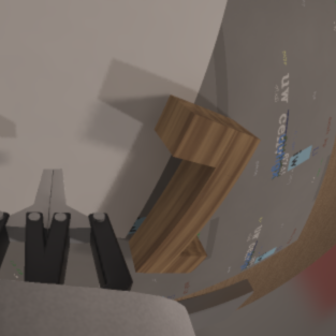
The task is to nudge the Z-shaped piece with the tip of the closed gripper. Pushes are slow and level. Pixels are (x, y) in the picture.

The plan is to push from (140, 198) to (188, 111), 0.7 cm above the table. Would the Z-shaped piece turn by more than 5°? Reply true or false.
true
